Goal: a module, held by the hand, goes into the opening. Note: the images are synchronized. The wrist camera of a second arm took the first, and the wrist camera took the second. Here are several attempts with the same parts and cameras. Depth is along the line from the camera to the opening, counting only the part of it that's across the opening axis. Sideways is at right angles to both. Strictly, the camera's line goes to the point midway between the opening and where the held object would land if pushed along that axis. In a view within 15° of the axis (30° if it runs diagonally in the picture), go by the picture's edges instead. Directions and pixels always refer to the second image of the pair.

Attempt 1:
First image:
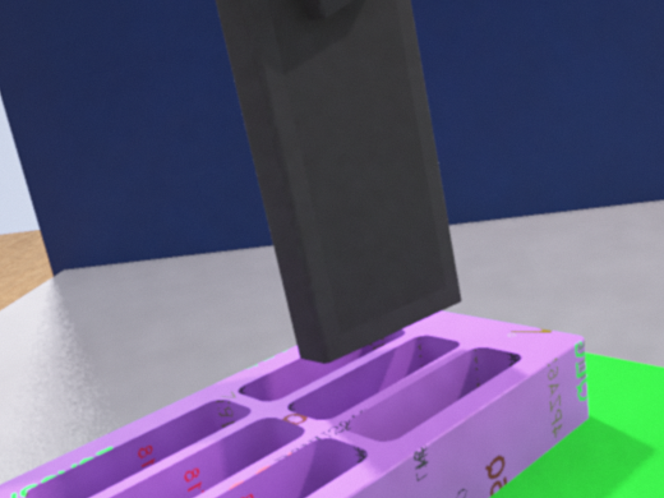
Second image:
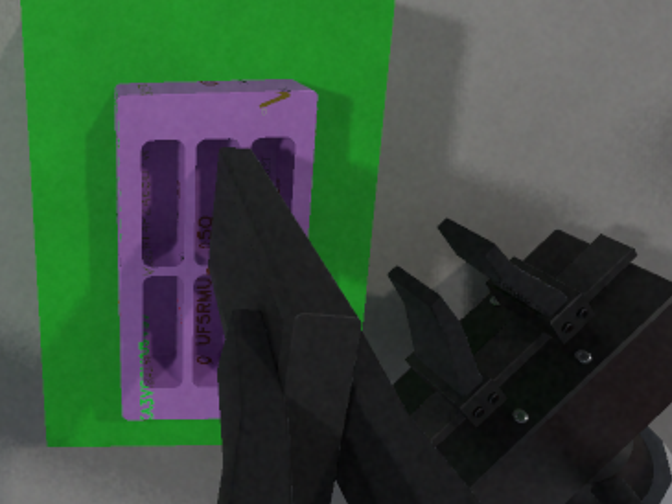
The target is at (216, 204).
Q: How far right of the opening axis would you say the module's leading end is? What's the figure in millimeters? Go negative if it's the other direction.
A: 2.8

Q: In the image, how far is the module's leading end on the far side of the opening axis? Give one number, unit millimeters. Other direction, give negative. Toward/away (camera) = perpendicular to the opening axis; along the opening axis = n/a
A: -1.3

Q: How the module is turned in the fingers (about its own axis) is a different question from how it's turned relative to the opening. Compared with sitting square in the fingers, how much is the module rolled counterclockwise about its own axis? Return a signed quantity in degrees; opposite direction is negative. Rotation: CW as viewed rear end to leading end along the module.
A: 0

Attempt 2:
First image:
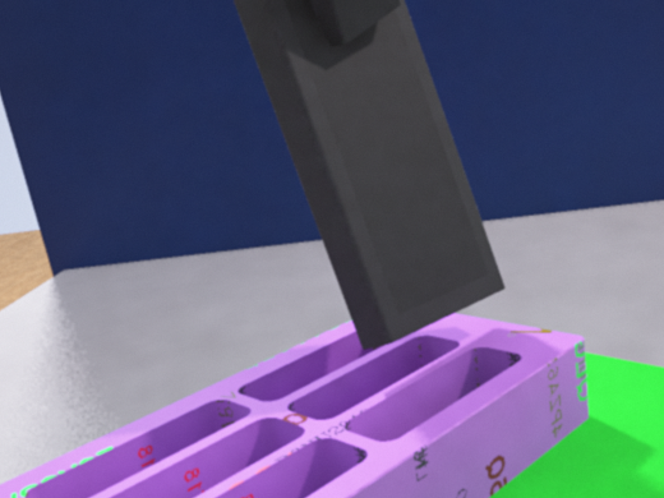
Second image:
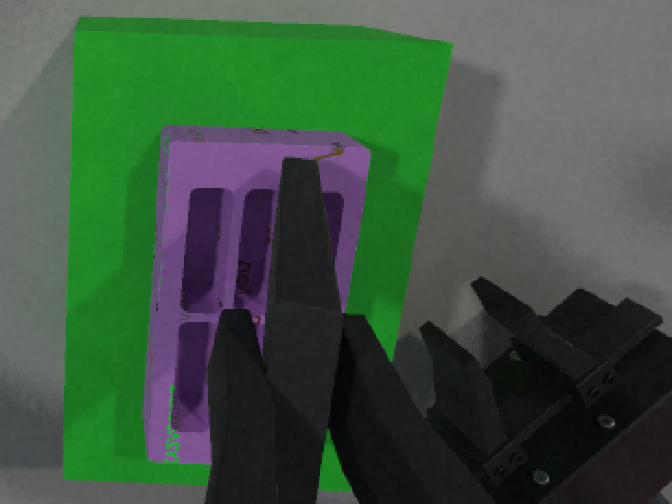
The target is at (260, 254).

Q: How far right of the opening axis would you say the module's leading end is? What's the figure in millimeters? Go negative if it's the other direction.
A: 14.4

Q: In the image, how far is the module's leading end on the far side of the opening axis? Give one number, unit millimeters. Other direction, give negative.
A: -9.4

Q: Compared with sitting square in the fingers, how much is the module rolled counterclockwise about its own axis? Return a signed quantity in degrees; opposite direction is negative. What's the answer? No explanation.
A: 0

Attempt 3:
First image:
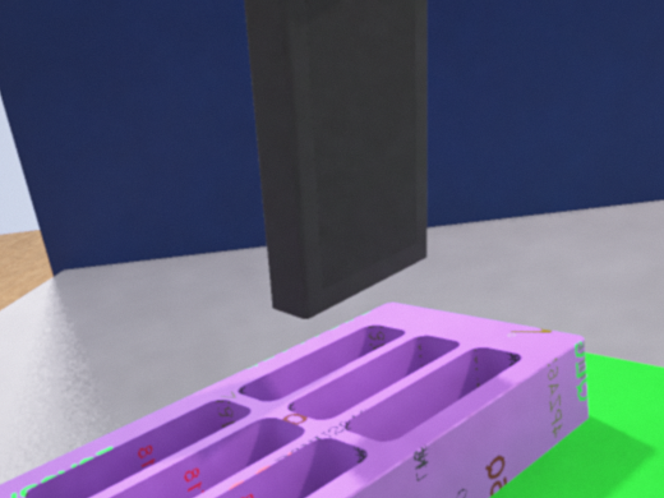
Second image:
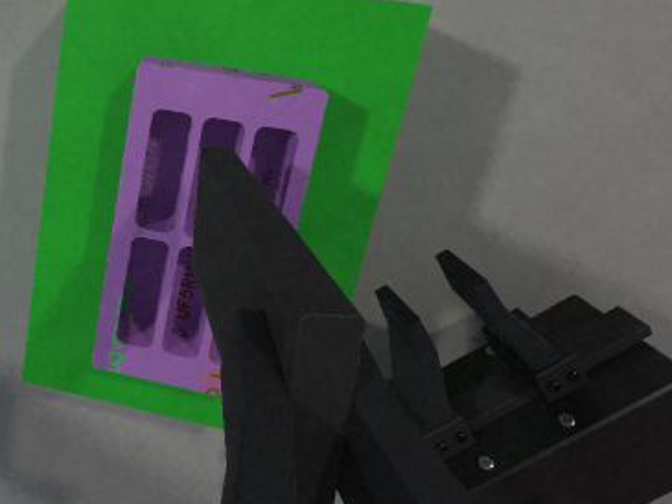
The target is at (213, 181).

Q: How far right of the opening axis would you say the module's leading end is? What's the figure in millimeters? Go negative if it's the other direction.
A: -1.6

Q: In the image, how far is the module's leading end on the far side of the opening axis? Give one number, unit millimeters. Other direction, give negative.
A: 1.2

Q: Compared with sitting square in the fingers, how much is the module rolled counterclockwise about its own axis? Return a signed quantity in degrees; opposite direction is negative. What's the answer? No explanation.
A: 0

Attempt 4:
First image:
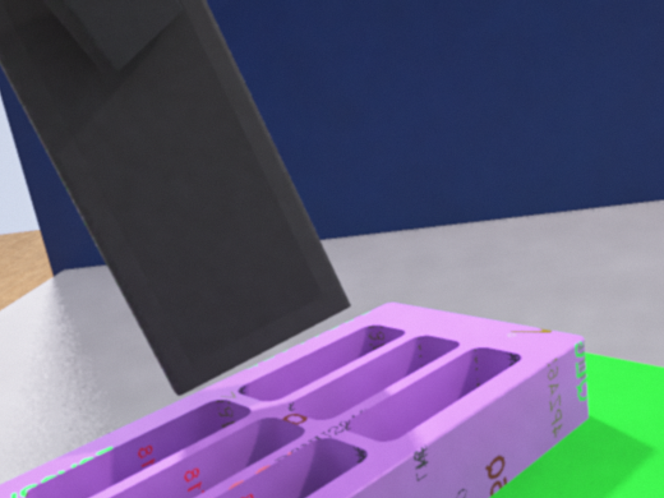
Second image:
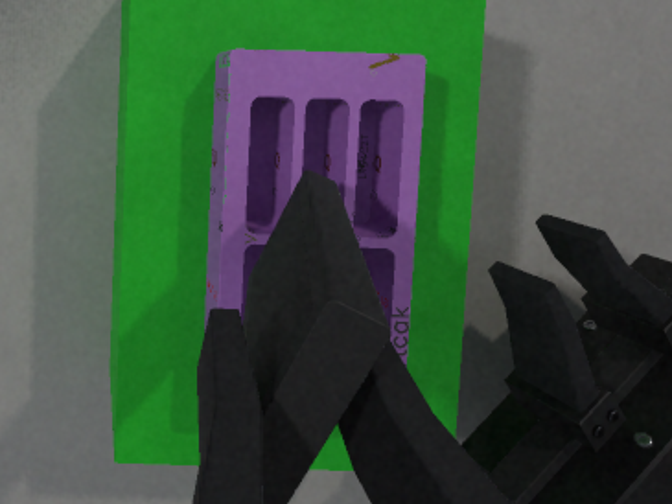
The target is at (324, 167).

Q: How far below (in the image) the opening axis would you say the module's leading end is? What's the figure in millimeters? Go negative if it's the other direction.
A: 24.1

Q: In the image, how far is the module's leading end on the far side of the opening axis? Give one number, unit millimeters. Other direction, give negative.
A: -3.7

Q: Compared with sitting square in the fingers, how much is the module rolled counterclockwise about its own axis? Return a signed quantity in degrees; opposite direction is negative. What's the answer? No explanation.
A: -20
